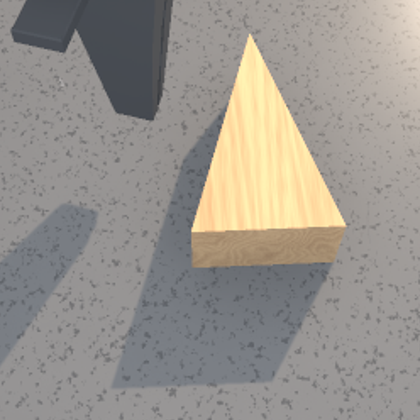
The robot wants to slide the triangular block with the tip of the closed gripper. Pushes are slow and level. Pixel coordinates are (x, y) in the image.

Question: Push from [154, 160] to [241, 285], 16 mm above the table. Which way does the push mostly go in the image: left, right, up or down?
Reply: down

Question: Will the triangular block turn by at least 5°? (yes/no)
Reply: yes
